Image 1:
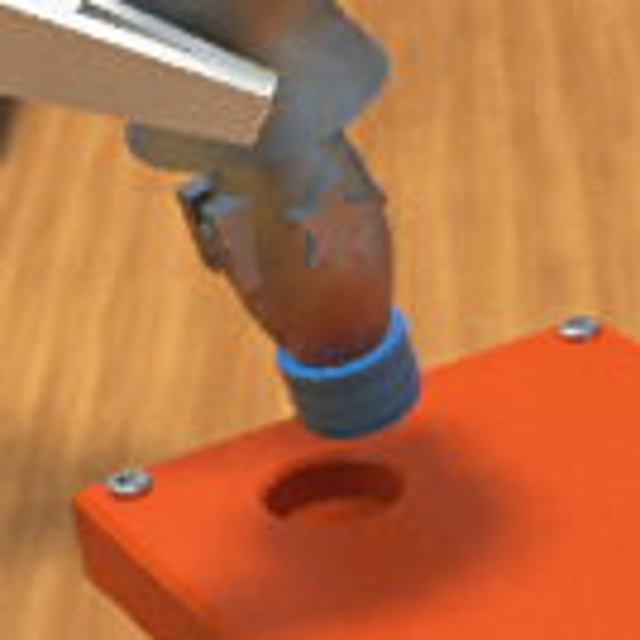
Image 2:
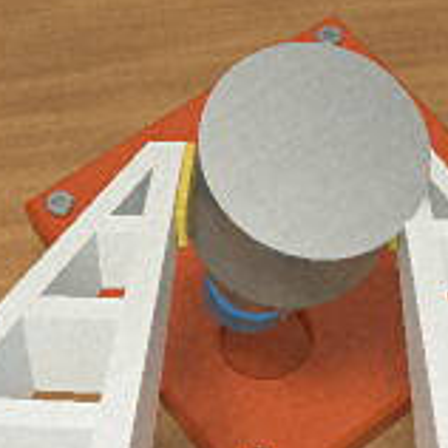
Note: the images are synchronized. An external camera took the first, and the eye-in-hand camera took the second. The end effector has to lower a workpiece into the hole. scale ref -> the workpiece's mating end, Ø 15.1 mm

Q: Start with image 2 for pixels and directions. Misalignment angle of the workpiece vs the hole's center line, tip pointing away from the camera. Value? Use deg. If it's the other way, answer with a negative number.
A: 8.7
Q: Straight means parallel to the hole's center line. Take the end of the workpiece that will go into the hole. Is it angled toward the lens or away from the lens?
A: Away from the lens
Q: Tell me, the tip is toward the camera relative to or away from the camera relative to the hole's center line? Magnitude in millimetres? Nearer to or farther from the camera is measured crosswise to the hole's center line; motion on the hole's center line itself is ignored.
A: 4.0 mm away
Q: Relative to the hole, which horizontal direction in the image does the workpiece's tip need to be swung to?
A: Right
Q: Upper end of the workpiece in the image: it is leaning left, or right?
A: right
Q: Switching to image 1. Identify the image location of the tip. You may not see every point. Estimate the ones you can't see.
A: (360, 400)
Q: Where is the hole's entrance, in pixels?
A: (333, 487)
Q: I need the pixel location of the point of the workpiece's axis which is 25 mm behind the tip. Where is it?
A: (297, 217)
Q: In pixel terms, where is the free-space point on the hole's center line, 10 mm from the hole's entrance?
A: (323, 409)
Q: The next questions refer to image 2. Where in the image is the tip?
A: (246, 291)
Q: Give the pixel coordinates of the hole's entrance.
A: (265, 334)
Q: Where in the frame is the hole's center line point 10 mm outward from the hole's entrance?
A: (264, 310)
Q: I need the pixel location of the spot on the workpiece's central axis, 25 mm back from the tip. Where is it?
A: (269, 243)
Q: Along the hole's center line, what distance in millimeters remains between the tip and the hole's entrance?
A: 9.4 mm
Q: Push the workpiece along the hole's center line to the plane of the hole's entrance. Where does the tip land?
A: (247, 314)
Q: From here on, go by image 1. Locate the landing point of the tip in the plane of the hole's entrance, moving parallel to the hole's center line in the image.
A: (369, 473)
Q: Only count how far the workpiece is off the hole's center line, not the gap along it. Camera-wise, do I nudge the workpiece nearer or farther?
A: nearer
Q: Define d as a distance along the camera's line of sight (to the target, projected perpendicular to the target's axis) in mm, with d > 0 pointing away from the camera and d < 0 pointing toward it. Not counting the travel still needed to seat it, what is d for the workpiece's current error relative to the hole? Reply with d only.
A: 2.3
